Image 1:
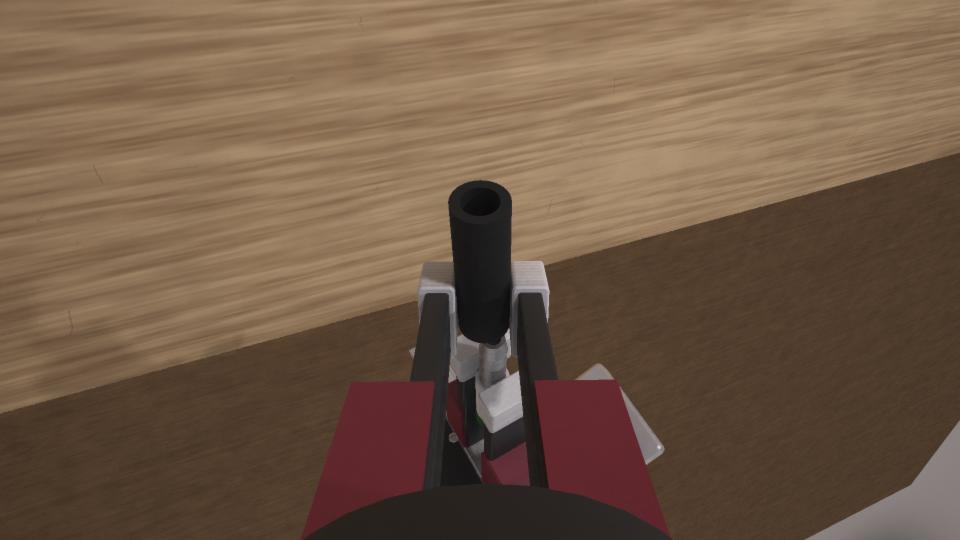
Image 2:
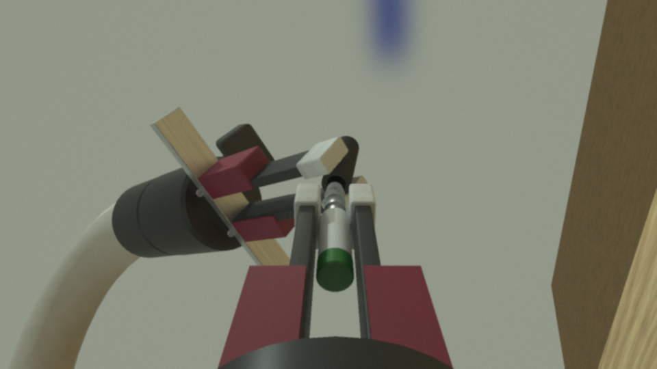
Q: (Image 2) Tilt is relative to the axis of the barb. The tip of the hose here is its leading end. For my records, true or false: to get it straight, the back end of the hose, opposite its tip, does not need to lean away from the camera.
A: False
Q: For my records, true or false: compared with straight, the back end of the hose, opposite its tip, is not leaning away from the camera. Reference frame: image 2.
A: True
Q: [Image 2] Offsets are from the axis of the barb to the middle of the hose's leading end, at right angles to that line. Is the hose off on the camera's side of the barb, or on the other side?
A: the other side
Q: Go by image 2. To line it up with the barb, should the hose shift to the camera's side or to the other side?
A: the camera's side
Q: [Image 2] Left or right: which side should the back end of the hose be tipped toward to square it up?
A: Left
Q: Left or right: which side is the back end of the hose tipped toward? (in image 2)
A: Right
